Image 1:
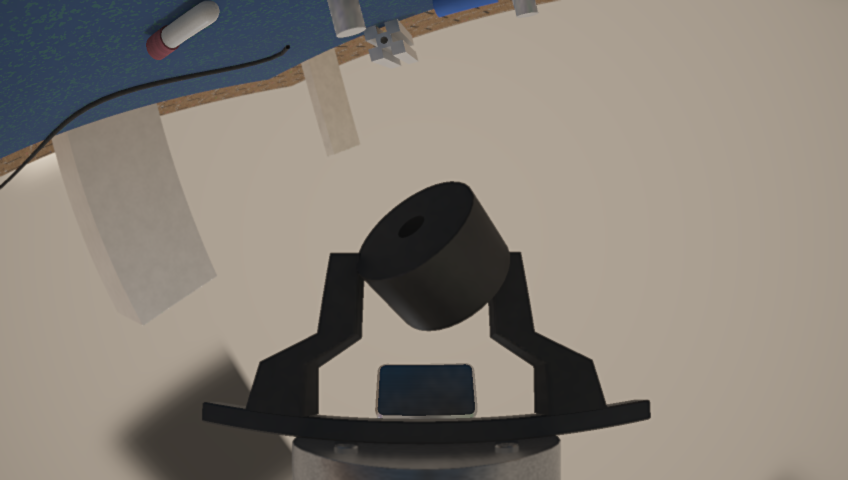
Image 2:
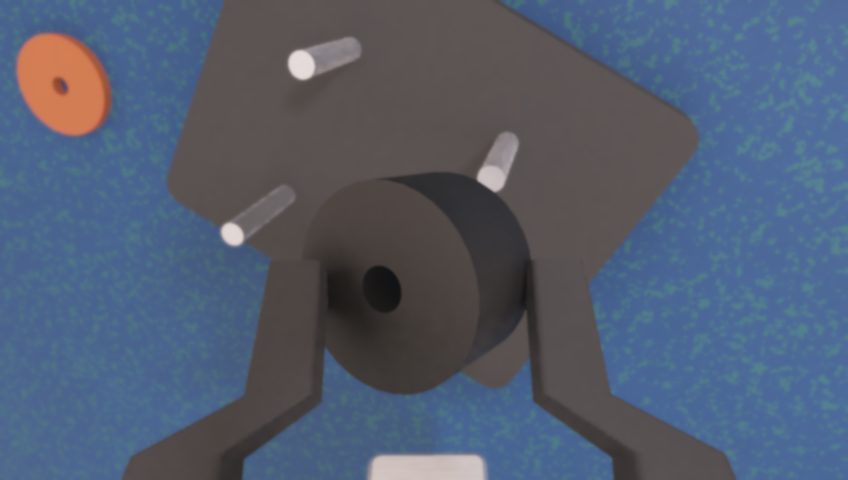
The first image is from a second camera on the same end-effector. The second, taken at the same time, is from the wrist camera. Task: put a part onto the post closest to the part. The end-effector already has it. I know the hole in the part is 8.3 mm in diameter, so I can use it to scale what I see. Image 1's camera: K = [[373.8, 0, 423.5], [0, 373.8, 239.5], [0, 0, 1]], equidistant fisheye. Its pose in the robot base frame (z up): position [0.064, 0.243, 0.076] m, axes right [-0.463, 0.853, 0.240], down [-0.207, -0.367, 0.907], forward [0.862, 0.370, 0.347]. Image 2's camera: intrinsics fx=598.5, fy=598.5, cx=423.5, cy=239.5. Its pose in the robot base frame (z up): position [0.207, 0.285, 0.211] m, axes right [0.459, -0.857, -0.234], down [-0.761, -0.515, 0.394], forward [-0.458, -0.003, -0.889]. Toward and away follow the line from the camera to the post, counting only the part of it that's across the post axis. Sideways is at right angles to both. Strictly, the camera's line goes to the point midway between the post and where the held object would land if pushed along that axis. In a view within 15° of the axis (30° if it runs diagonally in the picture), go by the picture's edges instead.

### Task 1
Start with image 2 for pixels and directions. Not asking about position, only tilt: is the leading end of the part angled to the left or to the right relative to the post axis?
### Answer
Right

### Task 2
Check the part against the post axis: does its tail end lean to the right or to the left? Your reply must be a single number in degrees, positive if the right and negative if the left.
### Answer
-22.4

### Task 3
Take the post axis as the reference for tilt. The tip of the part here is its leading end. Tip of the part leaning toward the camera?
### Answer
No

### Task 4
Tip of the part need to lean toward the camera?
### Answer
Yes

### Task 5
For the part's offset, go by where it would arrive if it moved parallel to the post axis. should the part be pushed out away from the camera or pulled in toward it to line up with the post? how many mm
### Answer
pulled in toward the camera, 2.0 mm

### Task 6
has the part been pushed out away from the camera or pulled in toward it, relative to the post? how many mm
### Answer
pushed out away from the camera, 2.0 mm
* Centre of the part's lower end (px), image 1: (411, 226)
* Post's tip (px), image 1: (351, 32)
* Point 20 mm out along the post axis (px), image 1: (371, 106)
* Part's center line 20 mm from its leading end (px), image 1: (449, 275)
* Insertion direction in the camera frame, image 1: [-0.24, -0.91, -0.35]
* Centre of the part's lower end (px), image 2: (445, 265)
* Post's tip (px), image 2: (491, 179)
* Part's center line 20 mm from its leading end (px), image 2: (385, 287)
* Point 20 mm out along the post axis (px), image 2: (480, 203)
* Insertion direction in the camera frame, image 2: [0.23, -0.39, 0.89]
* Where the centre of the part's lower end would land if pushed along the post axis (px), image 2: (483, 183)
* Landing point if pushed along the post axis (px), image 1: (358, 29)

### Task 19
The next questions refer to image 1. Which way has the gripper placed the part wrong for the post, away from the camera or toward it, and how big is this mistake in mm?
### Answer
Toward the camera, 1.6 mm.

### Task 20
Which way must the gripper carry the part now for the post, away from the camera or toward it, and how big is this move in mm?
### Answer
Away from the camera, 1.6 mm.

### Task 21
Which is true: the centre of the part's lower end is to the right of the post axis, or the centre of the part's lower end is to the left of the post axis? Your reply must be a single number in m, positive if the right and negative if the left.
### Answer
0.0018

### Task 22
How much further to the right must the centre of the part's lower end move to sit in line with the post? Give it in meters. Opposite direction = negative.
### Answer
-0.0018
